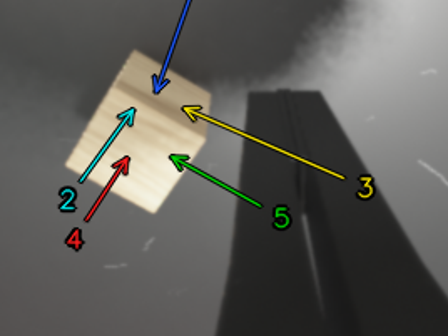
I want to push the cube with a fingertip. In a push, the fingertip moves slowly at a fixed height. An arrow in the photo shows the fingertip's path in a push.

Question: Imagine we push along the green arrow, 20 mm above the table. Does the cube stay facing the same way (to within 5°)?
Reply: Yes.
